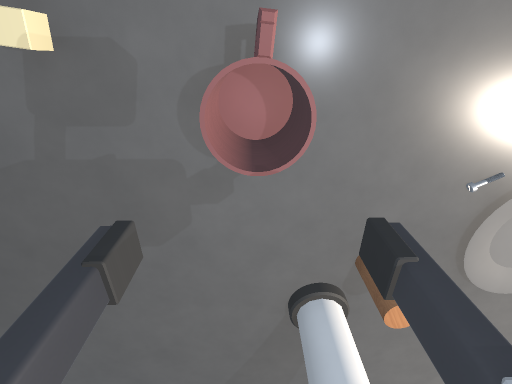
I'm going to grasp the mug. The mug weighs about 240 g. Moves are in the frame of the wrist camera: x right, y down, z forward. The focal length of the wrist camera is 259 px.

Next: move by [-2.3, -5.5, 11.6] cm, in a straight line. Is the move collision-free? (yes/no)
no

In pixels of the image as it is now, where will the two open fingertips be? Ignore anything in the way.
[174, 148] and [278, 148]
